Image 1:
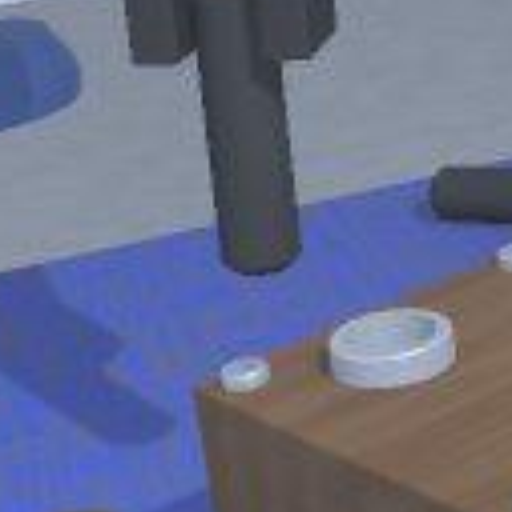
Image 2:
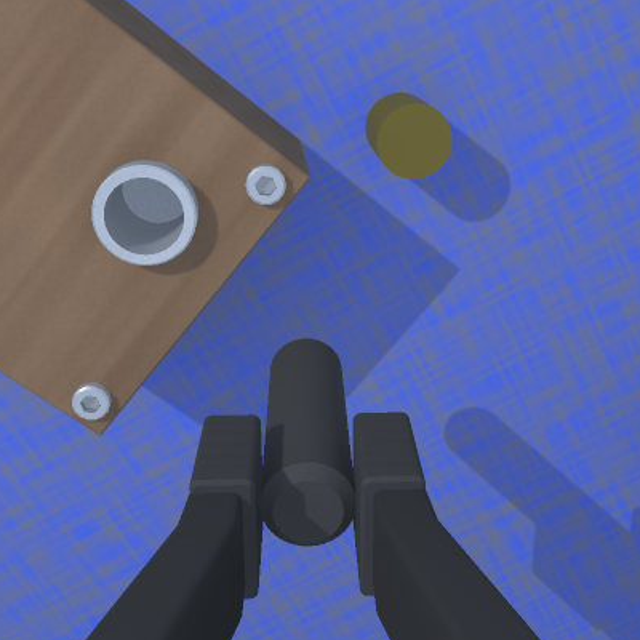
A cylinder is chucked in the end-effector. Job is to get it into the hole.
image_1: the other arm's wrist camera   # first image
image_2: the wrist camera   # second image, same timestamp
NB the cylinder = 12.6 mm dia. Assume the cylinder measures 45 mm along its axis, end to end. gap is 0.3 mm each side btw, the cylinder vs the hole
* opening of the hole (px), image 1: (389, 332)
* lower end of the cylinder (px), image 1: (262, 264)
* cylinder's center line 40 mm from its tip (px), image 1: (233, 16)
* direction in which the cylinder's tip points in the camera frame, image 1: [0.10, 0.98, 0.18]
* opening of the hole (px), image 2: (144, 216)
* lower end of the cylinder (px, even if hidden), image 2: (306, 367)
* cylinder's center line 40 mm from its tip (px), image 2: (307, 489)
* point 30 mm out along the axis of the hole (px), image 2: (117, 272)
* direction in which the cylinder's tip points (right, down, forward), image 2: [-0.02, -0.31, 0.95]
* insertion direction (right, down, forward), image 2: [-0.07, -0.31, 0.95]
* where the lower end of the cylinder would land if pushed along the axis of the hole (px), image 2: (305, 366)
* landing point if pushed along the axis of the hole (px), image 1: (263, 267)
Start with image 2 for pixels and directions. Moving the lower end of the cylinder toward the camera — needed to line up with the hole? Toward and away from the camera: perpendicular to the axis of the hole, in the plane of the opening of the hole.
yes
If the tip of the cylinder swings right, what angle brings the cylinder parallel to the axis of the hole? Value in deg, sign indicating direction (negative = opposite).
-3
